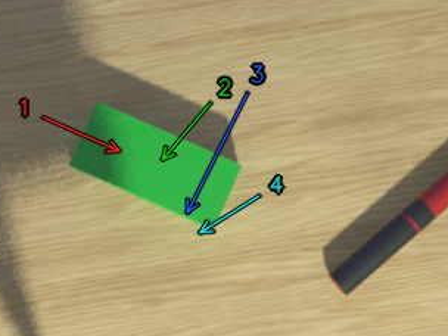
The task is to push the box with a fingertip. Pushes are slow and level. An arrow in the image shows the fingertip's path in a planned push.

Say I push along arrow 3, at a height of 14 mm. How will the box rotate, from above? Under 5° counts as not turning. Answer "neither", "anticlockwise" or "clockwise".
clockwise
